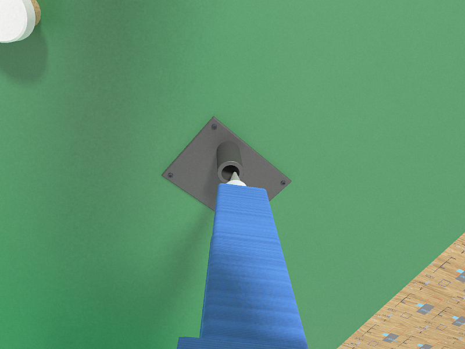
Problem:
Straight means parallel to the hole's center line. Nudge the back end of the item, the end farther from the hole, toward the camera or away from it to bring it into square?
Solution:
Away from it
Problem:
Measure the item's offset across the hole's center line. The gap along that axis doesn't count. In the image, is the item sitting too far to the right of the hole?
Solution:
Yes
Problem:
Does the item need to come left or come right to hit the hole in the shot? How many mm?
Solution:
Left, 3.0 mm
